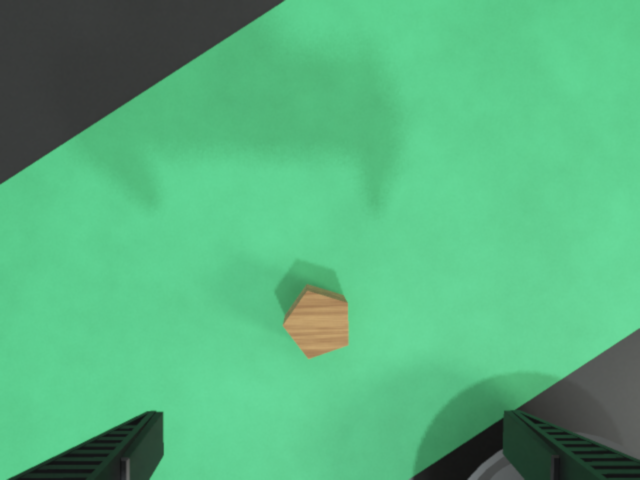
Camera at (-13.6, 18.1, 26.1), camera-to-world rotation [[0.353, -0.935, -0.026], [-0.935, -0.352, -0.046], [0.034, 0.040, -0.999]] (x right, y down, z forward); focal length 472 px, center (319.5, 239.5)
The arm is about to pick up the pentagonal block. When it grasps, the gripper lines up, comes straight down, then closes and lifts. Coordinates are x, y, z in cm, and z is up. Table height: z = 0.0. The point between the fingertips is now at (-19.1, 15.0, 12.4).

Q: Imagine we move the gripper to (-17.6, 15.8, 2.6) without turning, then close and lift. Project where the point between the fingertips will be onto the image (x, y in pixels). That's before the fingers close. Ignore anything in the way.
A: (319, 310)

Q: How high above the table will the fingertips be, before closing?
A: 2.6 cm

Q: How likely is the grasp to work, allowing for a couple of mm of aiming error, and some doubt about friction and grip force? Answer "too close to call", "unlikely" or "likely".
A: too close to call
